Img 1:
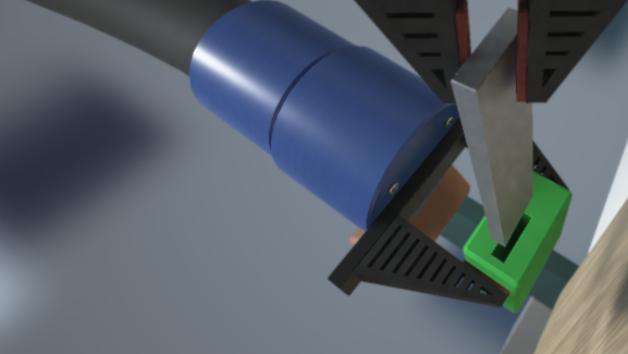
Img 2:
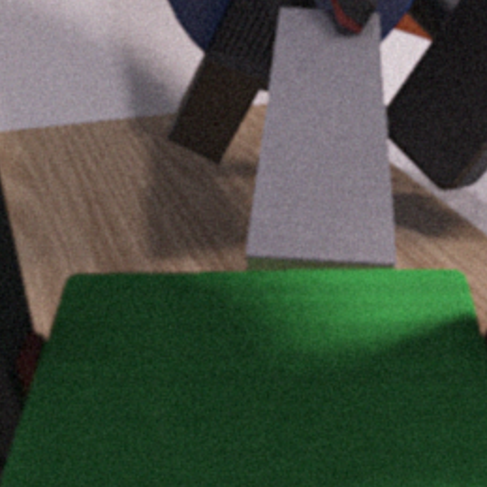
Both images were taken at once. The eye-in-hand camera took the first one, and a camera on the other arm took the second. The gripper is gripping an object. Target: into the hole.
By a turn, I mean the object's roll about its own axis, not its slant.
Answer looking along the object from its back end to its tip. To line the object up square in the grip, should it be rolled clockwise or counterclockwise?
counterclockwise
